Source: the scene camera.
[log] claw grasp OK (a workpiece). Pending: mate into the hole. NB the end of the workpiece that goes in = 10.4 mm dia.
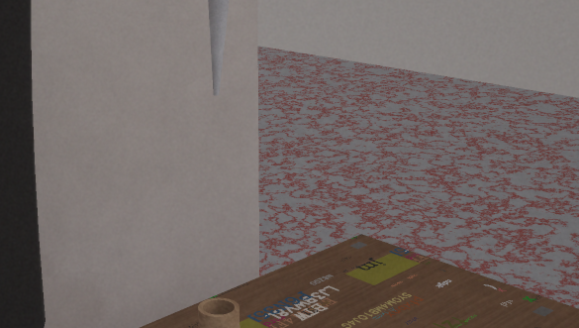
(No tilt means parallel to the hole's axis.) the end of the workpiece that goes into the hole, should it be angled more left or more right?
right

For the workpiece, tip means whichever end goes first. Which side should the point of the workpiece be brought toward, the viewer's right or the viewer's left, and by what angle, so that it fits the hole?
The viewer's right, 3°

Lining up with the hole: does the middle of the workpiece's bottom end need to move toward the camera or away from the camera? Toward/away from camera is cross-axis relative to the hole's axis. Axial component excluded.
toward

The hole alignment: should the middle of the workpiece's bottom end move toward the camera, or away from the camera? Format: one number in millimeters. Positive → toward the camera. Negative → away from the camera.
5.1
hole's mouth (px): (218, 307)
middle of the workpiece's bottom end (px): (216, 95)
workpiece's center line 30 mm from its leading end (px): (218, 12)
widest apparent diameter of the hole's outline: 32 px
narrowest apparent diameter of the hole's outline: 15 px
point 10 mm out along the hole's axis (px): (218, 283)
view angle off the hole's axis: 63°
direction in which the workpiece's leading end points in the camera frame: [-0.01, 0.96, 0.29]
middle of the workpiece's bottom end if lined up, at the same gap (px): (214, 98)
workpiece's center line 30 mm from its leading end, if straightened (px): (214, 12)
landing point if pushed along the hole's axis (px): (220, 301)
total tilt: 3°
